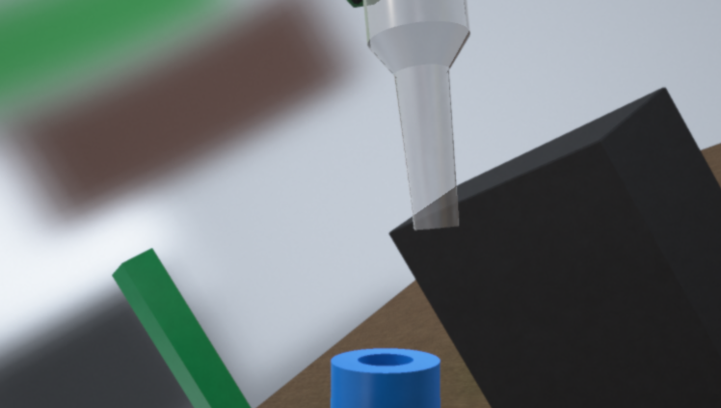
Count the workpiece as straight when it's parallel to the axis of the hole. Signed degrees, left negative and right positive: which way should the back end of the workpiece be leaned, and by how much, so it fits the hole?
+5.3°
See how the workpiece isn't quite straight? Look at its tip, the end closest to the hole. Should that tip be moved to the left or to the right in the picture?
Left
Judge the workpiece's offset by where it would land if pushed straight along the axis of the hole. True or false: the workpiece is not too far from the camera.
True
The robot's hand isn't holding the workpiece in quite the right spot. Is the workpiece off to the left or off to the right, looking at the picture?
It's off to the right.
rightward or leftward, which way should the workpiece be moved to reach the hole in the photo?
leftward
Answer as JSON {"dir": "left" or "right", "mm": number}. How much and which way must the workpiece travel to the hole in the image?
{"dir": "left", "mm": 4.9}
